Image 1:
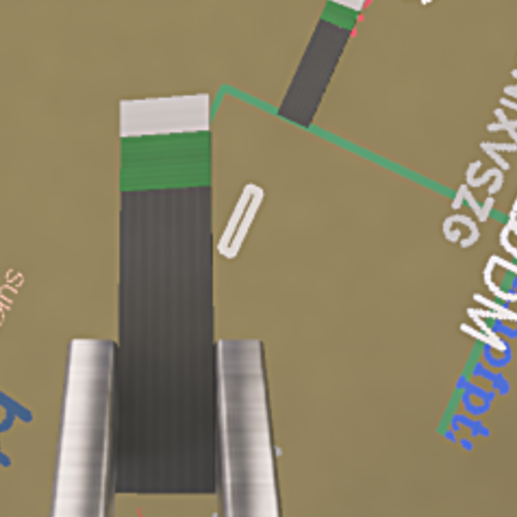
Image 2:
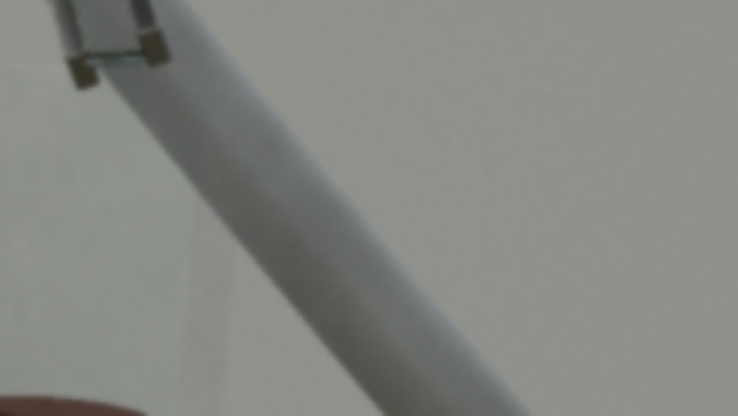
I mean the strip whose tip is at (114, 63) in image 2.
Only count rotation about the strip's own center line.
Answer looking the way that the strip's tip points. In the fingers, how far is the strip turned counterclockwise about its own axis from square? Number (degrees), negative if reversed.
17
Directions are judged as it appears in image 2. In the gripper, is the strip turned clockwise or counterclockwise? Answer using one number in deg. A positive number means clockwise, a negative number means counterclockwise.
17
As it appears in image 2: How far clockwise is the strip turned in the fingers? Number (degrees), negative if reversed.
17
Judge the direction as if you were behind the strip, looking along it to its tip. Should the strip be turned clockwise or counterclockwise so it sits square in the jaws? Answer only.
clockwise
